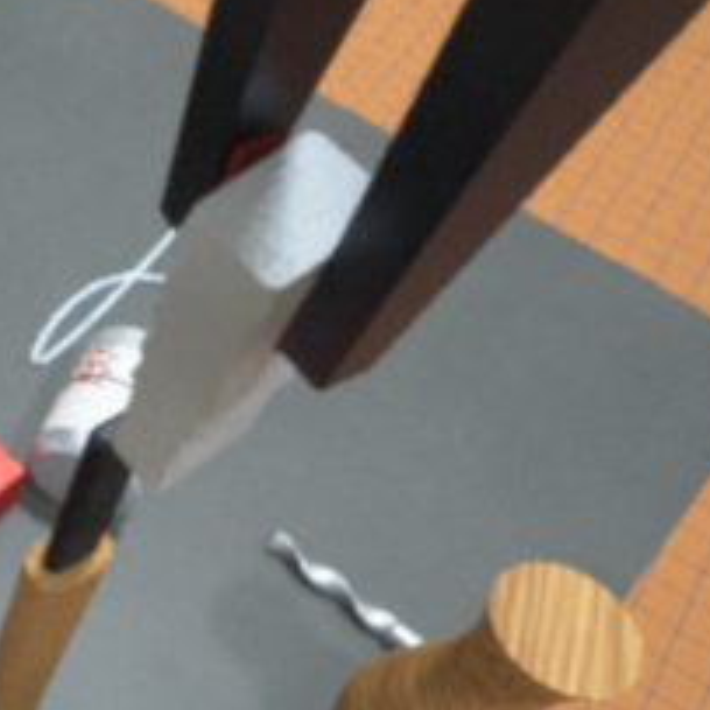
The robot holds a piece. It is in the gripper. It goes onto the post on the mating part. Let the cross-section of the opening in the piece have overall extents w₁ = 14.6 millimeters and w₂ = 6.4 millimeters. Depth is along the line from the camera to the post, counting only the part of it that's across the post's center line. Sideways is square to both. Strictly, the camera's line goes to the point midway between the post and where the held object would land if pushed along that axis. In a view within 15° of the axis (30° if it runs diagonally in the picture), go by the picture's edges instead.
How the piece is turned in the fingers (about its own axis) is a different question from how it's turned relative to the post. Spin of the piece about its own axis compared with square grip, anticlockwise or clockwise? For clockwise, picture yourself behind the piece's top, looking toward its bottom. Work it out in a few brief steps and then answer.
Across its bottom, its midline runs from (157, 412) to (202, 462)
Square in the fingers, that would run from (160, 410) to (199, 464)
So it's rolled about 7° anticlockwise
Final answer: Anticlockwise
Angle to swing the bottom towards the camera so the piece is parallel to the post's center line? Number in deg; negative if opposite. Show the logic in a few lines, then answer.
Bottom at (179, 437)
50 mm back along its center line: (264, 267)
If it were straight, that would be at (297, 202)
The difference has a component of 65.6 px nearer to the camera
At about 6.48 px/mm, that's 65.6 / 6.48 = 10.1 mm
Its top leans asin(10.1 / 50) = 12° that way, so its bottom points further from the camera
Final answer: 12
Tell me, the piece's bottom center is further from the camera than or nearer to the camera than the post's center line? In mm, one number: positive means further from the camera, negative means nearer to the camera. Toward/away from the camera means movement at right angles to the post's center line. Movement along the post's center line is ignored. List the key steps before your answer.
Bottom at (179, 437), post at (125, 422)
Gap along the axis ≈ 17.1 mm
Pushed straight on, it lands at (151, 492)
Its miss has a component of 53.0 px nearer to the camera
Scale that way ≈ 5.07 px/mm
Offset = 53.0 / 5.07 = 10.5 mm
Final answer: -10.5
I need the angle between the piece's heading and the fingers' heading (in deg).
12 deg
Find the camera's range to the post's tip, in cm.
19.3 cm
